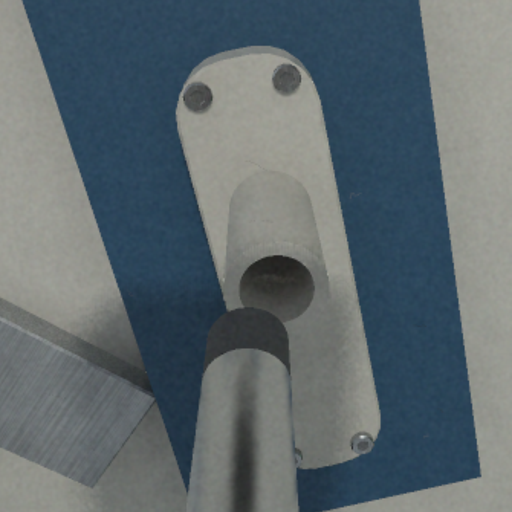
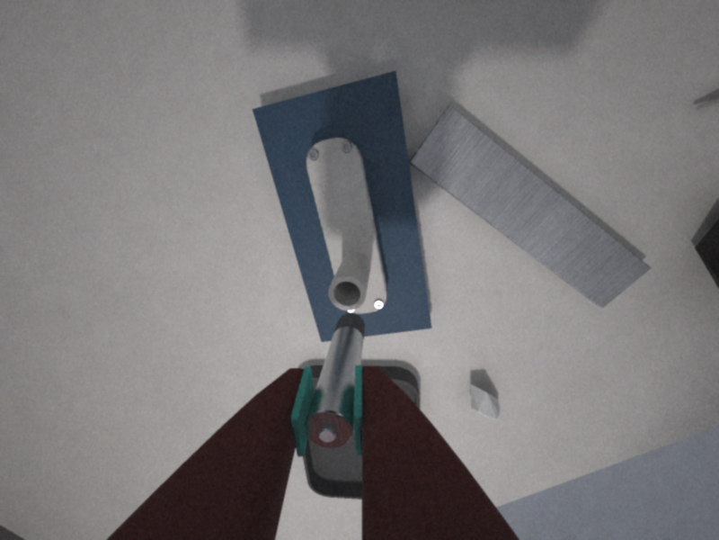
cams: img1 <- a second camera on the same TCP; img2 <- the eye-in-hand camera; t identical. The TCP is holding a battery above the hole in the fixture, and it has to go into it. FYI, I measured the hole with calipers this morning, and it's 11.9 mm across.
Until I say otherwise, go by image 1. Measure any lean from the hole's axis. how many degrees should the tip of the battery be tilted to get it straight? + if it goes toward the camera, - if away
-2°
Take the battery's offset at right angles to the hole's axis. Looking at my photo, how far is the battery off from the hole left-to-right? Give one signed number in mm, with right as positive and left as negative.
-4.4 mm
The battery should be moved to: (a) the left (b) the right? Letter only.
b
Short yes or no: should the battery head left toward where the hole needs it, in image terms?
No
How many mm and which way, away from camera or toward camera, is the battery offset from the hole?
3.0 mm toward the camera.
